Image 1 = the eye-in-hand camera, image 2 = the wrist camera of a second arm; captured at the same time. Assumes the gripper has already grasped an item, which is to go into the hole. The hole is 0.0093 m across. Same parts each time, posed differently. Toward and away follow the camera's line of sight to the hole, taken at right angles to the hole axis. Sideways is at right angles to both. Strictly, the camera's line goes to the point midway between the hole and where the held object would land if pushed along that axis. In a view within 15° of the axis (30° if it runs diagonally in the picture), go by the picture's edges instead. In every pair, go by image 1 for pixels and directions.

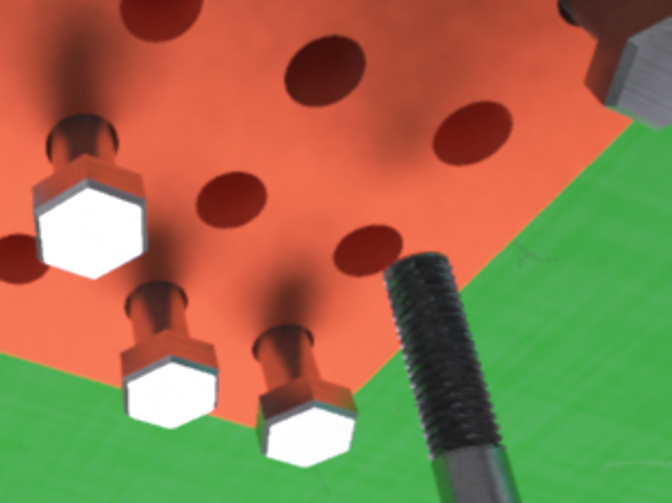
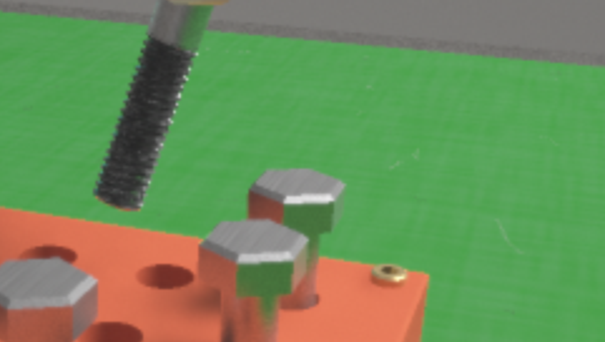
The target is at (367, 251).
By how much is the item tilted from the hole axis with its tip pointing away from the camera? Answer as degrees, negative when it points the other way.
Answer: -17

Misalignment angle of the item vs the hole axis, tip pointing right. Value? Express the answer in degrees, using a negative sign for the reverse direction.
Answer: +8

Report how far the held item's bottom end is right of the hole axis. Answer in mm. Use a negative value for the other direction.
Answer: +4.4

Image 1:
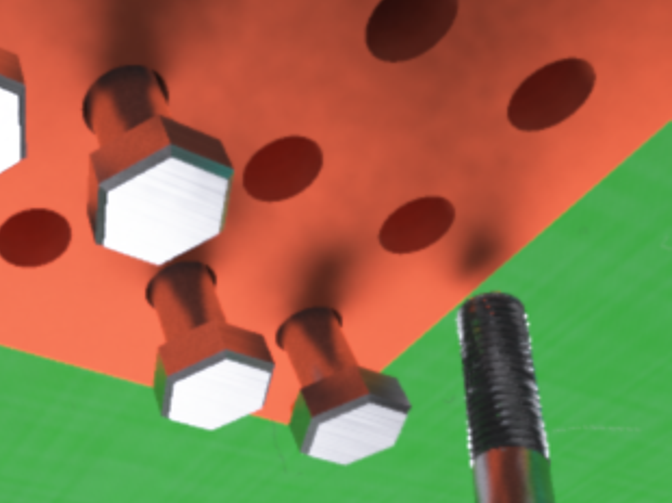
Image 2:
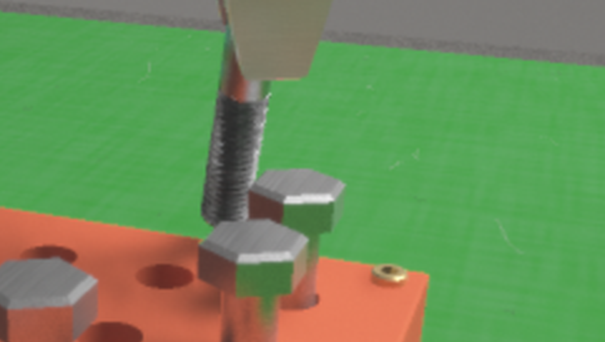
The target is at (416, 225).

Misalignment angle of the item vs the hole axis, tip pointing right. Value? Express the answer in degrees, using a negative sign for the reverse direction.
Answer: +16

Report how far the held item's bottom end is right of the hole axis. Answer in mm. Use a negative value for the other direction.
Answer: +1.8

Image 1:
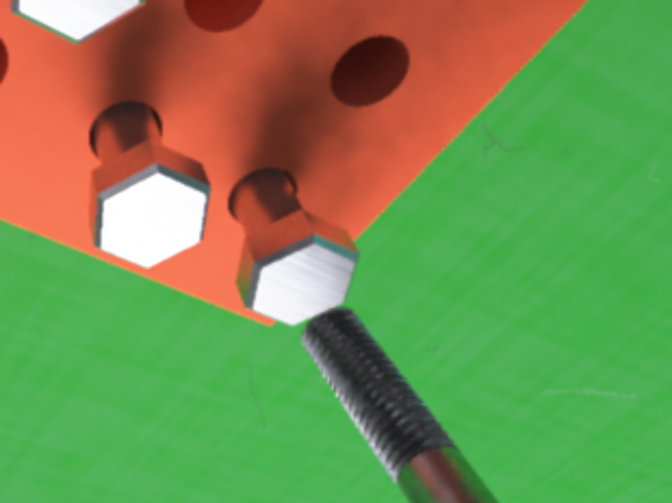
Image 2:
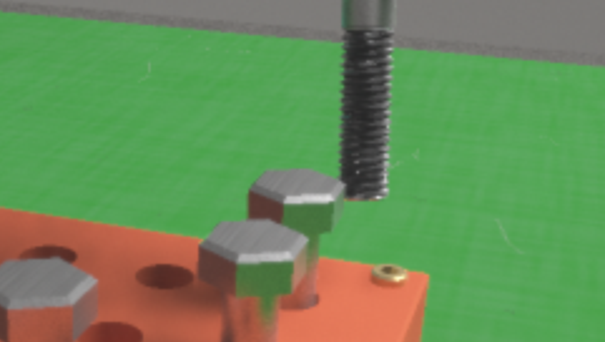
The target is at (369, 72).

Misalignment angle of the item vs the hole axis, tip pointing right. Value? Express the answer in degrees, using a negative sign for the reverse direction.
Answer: -8

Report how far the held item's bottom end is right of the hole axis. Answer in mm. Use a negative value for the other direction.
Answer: -18.8

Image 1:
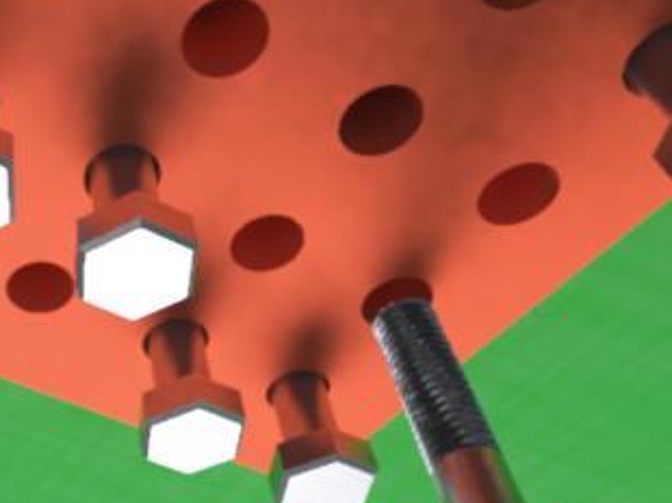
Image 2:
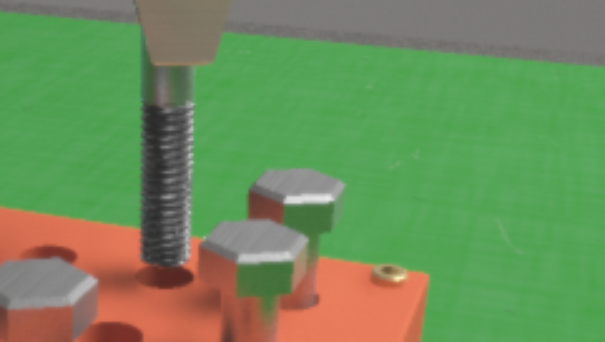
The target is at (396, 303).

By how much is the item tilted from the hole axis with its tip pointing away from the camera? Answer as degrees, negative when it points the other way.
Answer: 0

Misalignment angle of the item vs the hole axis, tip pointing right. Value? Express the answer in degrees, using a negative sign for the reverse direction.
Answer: 0

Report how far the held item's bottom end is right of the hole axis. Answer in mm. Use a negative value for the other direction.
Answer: 0.0
